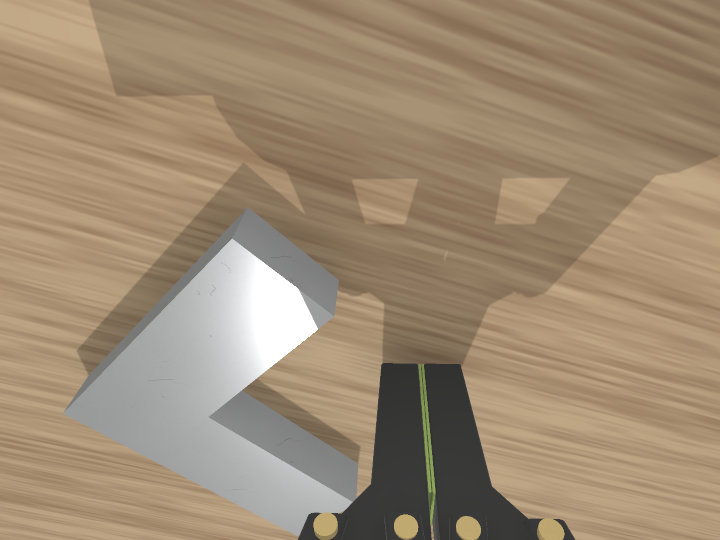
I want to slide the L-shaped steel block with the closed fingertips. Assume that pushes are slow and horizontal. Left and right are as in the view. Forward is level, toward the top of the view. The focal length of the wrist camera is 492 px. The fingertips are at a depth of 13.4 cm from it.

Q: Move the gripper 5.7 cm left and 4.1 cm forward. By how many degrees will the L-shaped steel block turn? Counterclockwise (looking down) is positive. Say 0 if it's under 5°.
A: 42

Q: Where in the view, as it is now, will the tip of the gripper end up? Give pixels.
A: [182, 246]

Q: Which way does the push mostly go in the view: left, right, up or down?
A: left

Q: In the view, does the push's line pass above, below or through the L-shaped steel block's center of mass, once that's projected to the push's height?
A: Above it

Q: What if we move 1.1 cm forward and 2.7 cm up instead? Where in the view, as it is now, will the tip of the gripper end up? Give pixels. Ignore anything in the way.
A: [431, 437]
